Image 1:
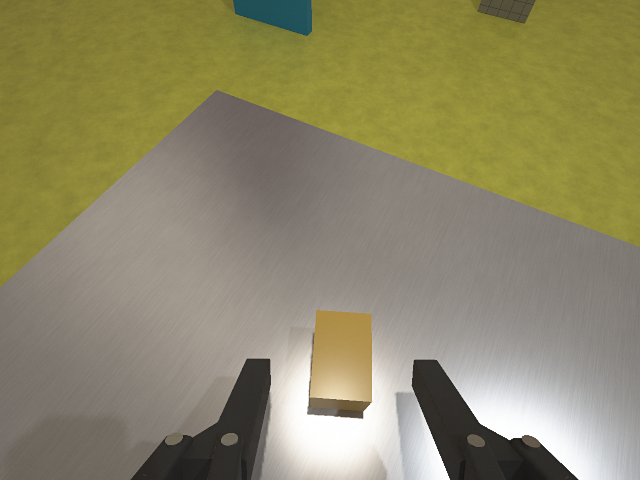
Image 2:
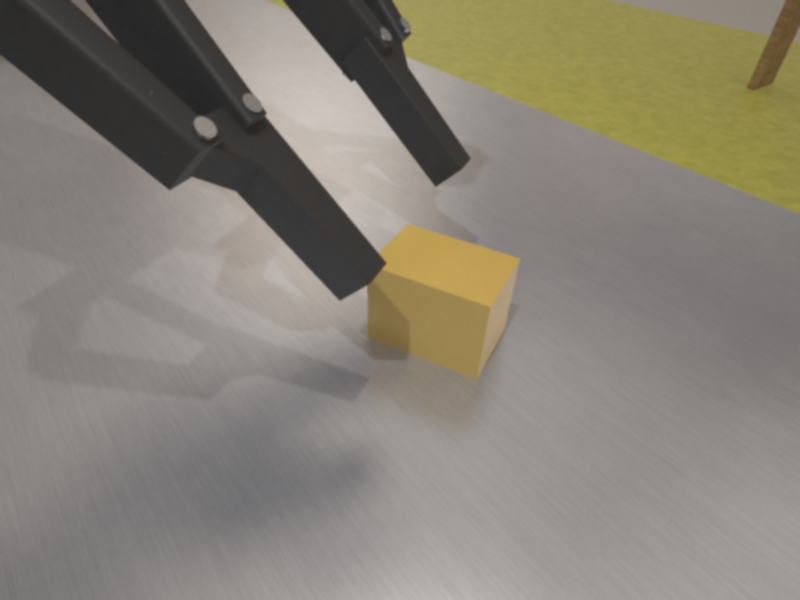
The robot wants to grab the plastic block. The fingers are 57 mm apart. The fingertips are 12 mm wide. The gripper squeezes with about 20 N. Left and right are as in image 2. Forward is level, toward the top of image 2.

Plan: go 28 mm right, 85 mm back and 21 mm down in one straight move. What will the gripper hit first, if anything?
The plastic block
